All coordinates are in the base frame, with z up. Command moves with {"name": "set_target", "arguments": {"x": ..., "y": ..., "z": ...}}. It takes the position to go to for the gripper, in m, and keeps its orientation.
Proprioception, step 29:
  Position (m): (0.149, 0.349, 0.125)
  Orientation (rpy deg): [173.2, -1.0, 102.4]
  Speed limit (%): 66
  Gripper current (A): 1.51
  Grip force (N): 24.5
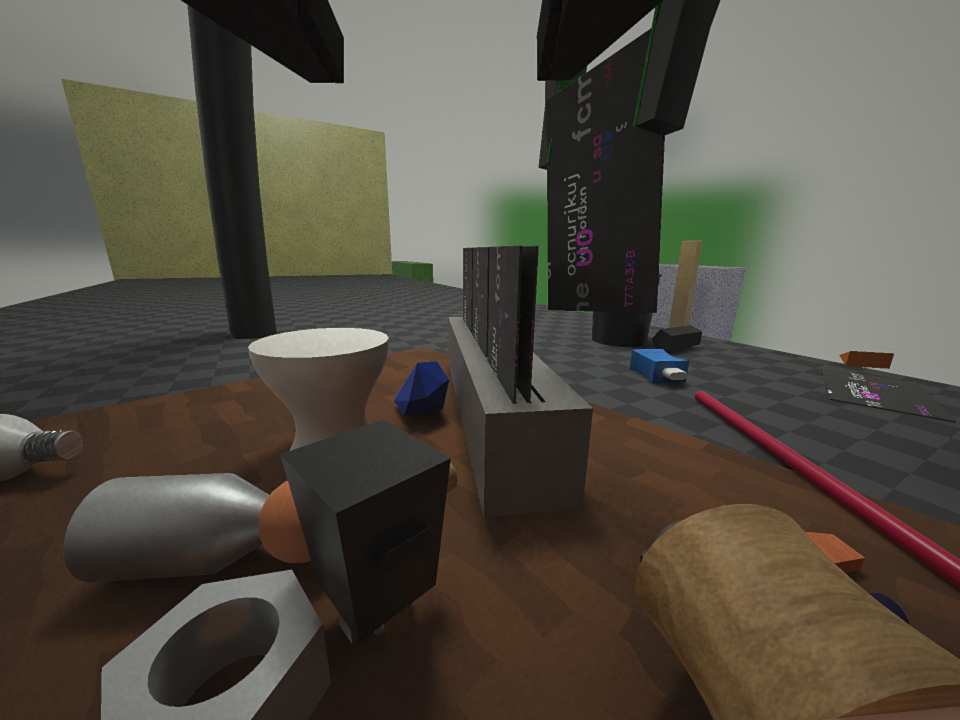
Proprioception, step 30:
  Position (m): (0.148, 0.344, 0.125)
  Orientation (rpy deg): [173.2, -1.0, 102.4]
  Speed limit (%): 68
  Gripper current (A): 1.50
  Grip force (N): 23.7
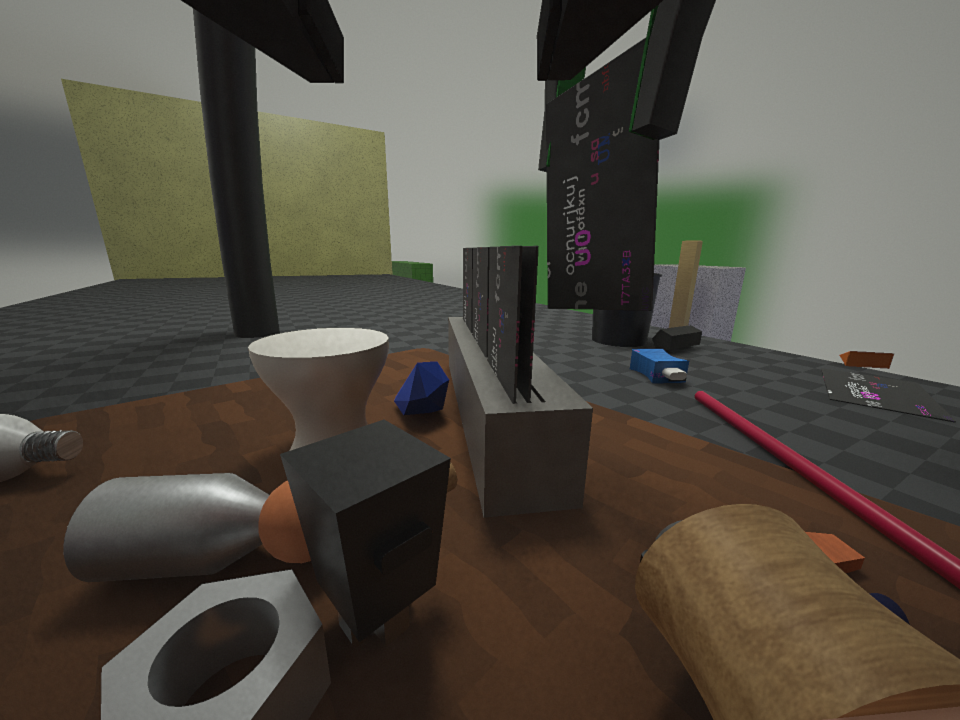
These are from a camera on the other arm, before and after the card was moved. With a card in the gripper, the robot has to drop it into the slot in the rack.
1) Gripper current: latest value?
1.50 A

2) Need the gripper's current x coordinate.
0.148 m
